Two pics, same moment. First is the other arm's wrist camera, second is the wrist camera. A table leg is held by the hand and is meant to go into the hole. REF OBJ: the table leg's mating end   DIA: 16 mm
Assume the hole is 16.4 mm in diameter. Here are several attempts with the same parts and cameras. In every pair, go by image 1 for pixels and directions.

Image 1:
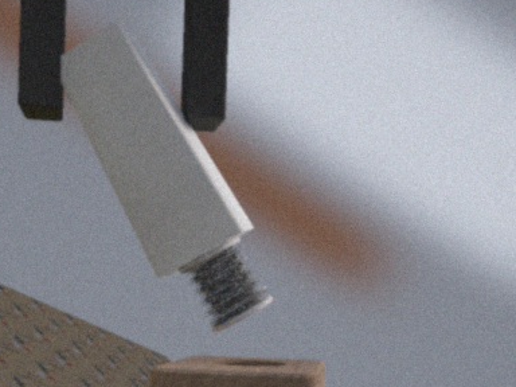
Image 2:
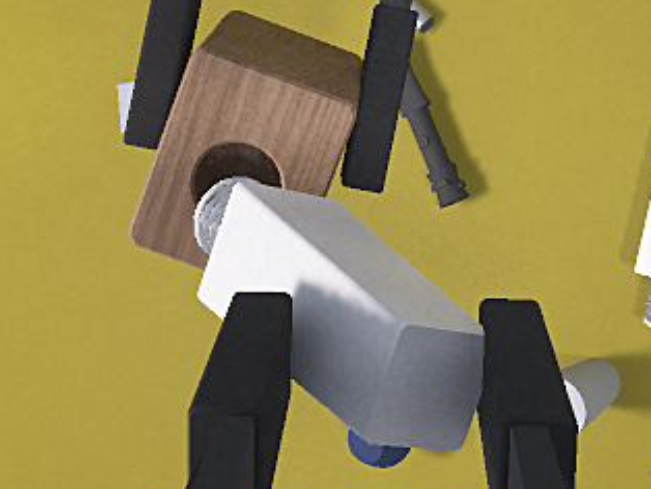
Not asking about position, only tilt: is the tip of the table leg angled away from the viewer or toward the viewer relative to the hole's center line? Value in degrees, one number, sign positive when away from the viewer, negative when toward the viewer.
3.6
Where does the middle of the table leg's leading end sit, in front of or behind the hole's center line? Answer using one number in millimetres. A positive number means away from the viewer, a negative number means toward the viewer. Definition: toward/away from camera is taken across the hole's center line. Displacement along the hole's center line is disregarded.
2
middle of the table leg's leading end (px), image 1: (243, 316)
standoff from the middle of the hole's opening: 10 mm

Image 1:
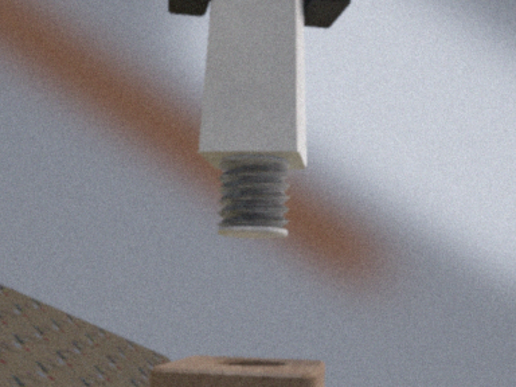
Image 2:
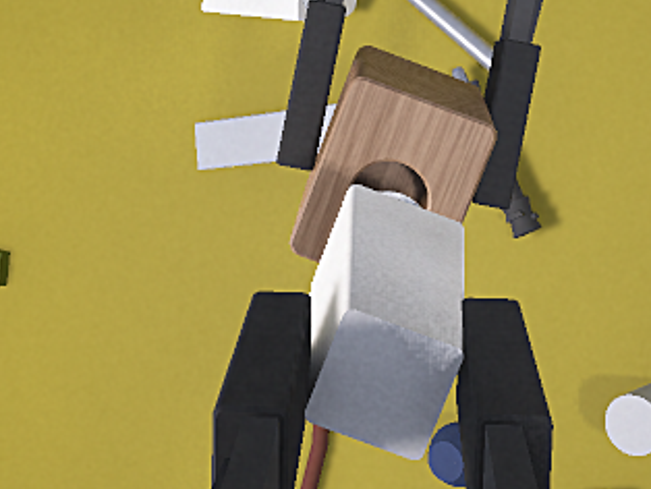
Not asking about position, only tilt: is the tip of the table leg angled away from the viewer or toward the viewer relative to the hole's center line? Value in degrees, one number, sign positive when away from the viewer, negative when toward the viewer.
0.0
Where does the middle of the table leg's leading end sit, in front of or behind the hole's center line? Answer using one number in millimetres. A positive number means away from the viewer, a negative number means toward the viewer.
-2
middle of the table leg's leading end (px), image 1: (252, 235)
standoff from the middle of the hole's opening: 28 mm

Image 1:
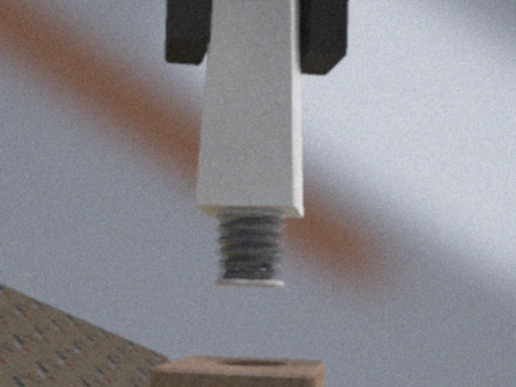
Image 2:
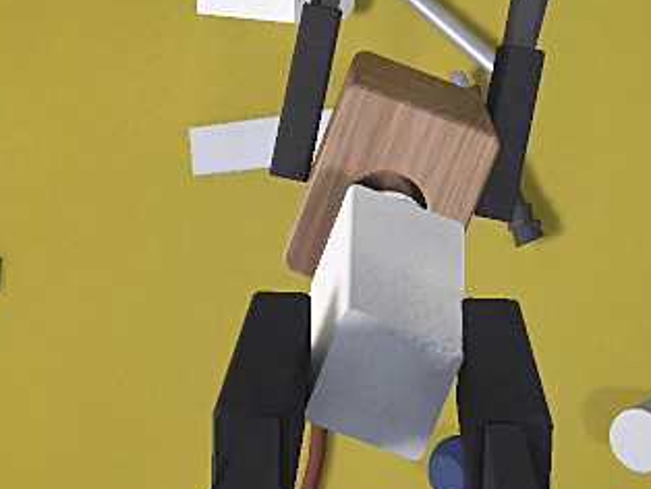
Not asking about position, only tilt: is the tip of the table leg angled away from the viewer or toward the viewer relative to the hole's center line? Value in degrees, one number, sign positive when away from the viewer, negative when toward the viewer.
0.0
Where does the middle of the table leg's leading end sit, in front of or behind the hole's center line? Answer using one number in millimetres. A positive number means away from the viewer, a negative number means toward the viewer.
-2
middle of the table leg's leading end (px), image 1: (248, 286)
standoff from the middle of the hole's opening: 17 mm

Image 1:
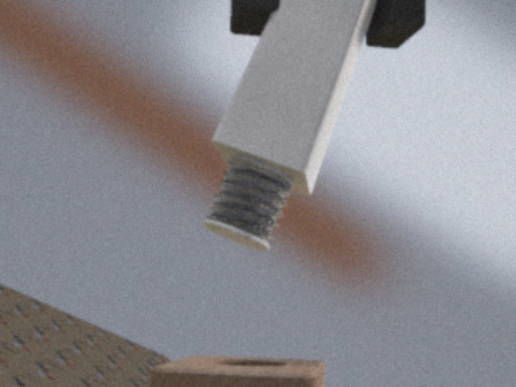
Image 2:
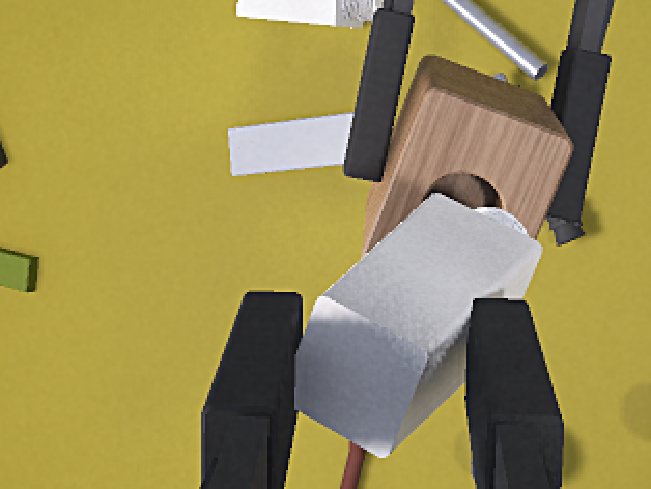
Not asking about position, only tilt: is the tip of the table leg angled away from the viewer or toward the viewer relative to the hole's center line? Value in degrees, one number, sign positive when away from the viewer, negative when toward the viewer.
-1.8
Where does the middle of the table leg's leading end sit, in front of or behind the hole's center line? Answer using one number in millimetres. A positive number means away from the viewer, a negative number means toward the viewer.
-2
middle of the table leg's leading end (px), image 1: (235, 238)
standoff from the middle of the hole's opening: 27 mm
